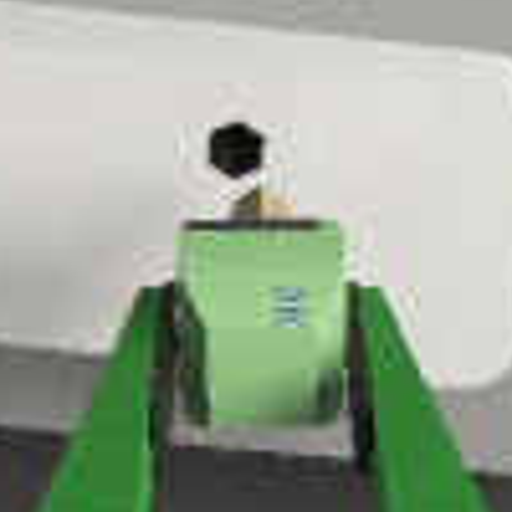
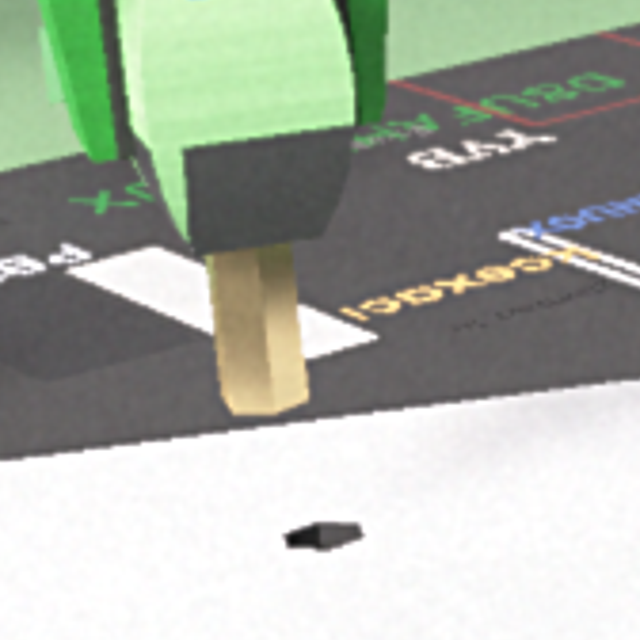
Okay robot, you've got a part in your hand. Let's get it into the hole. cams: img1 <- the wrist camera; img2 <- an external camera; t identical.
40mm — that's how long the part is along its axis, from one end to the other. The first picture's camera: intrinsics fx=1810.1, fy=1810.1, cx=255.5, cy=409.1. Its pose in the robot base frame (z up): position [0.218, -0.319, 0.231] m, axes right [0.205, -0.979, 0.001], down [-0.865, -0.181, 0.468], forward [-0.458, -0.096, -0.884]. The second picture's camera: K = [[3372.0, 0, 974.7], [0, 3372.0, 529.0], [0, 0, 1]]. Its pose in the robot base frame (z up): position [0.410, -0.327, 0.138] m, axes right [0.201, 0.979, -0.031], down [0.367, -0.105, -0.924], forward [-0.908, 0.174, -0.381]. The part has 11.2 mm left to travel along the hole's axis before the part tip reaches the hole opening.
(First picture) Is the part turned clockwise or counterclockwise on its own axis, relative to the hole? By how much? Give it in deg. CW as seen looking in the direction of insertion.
Counterclockwise, 7°

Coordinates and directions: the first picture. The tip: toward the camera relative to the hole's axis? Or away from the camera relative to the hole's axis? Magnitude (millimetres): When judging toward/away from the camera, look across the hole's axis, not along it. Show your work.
The first picture: tip at (260, 214), hole at (236, 150)
The second picture: tip at (265, 400), hole at (323, 535)
Let g be the gap along the axis, d the offset away from the first picture's camera, and s the offset to the right in the first picture
s ≈ 2.8 mm
In the first picture it looks 6.9 mm out along the axis: 0.34 g + 0.94 d - 0.02 s = 6.9
In the second picture it looks 11.5 mm out along the axis: 0.93 g + 0.36 d - 0.07 s = 11.5
Solving: g = 11.3 mm, d = 3.3 mm
Answer: Away, 3.3 mm
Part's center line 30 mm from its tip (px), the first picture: (261, 331)
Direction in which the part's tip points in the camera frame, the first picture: [0.00, -0.47, 0.88]
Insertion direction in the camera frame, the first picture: [0.00, -0.47, 0.88]
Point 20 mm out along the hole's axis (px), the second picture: (297, 304)
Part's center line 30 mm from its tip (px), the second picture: (222, 38)
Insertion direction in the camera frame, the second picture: [0.03, 0.92, 0.38]
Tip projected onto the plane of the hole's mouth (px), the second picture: (280, 528)
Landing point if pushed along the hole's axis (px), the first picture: (260, 177)
